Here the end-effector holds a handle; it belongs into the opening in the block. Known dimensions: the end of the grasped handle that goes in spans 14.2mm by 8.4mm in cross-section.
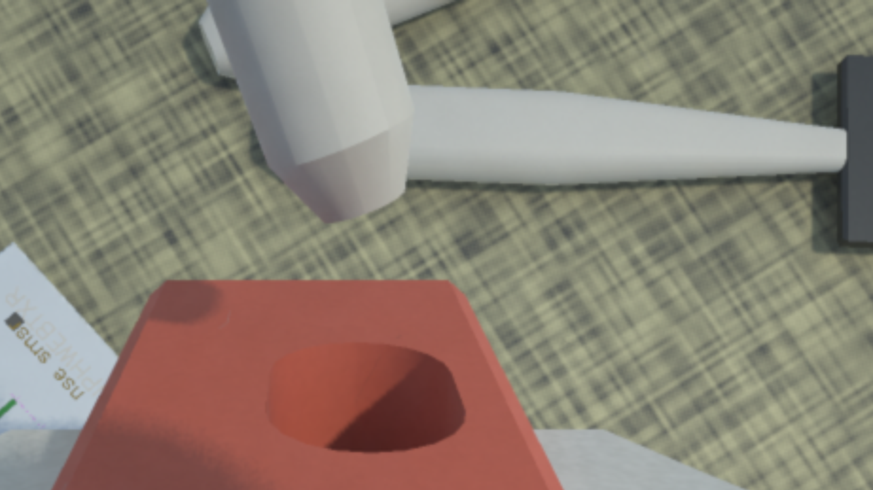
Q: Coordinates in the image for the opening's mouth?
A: (362,390)
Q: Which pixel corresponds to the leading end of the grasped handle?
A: (361,198)
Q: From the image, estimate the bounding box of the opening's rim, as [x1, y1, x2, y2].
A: [266, 342, 464, 452]
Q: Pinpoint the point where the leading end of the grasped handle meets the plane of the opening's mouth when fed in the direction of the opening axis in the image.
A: (356,375)
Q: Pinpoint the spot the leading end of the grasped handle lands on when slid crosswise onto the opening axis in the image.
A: (368,207)
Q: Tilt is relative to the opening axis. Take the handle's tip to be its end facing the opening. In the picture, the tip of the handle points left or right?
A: right
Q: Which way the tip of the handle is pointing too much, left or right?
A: It points too much to the right.
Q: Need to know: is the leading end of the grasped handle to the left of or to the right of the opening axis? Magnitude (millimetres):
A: Left, 0.4 mm
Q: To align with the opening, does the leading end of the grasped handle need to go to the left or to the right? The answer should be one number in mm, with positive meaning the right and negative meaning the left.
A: 0.4
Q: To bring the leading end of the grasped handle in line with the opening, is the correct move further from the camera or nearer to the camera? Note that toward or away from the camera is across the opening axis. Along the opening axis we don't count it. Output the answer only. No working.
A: Nearer
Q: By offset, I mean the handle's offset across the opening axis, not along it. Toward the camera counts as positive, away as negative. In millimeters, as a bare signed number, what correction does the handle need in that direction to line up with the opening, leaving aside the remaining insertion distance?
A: 2.5
